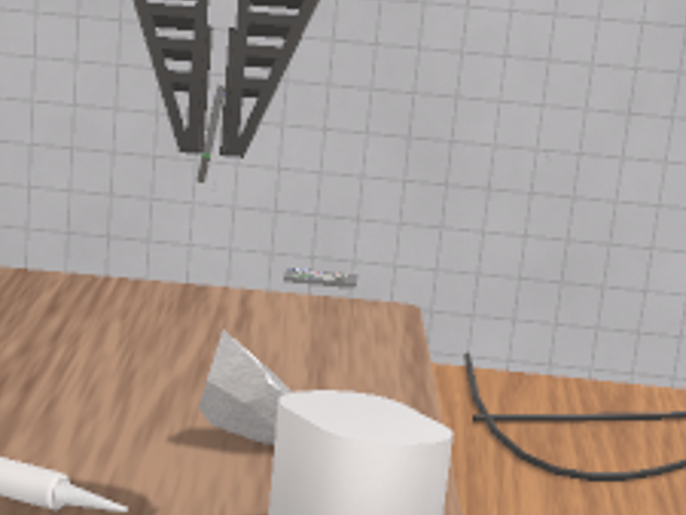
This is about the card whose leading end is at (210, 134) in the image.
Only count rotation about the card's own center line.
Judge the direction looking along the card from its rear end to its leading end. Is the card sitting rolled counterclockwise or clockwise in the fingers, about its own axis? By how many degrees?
Counterclockwise, 8°
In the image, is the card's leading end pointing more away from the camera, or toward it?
Toward
